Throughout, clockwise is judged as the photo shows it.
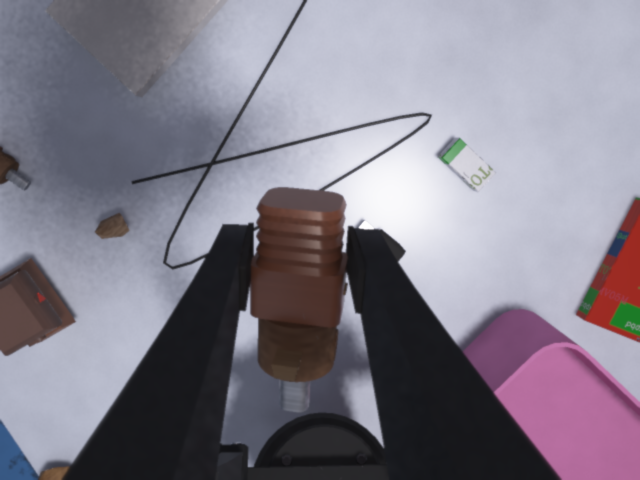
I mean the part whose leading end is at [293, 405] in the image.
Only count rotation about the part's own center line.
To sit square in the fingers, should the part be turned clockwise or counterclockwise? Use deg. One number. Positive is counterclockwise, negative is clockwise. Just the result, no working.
+11
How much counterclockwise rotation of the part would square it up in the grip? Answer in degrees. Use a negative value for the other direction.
+11
